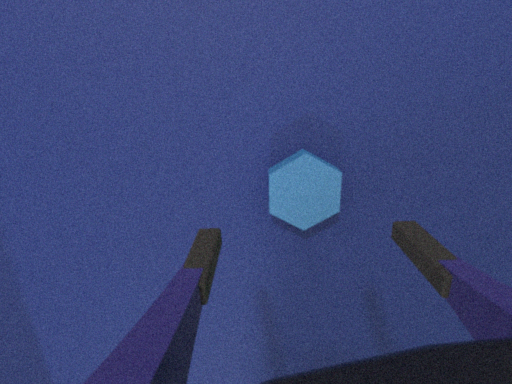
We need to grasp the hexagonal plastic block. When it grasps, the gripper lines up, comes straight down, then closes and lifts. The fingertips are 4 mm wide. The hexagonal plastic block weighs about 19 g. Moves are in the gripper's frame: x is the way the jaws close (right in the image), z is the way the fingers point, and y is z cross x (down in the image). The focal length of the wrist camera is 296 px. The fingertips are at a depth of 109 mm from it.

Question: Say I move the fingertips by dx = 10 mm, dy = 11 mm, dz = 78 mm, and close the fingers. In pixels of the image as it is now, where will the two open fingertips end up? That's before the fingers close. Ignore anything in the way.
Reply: (255, 191) and (354, 187)

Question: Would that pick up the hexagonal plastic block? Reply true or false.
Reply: true
